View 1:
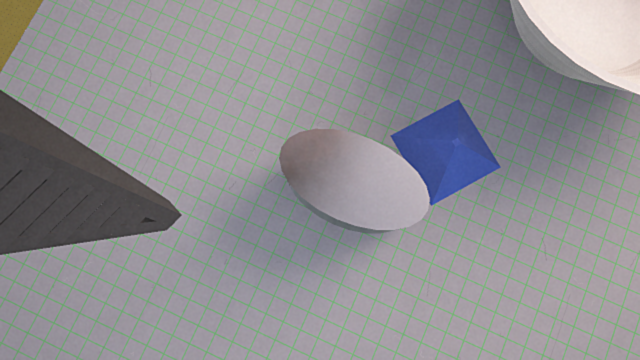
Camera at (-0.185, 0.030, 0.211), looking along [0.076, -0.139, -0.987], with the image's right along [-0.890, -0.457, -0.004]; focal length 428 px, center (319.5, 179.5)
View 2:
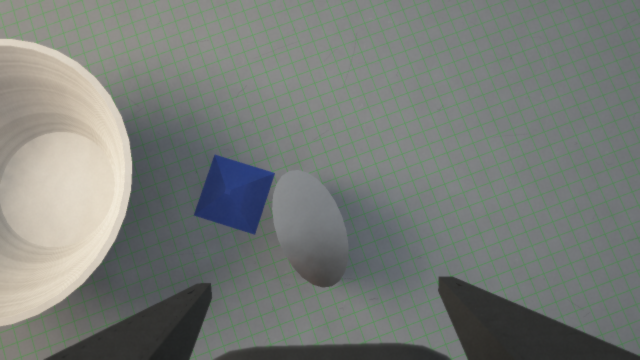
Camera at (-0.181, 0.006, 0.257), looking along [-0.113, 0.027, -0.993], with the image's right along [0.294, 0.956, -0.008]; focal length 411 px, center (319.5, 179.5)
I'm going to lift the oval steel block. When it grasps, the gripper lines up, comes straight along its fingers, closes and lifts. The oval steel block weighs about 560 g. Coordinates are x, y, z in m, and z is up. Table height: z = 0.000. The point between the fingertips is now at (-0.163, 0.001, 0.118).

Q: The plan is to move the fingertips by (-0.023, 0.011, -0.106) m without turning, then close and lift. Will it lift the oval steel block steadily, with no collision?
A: Yes

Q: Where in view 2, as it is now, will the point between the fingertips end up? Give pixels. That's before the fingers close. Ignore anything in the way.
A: (329, 218)
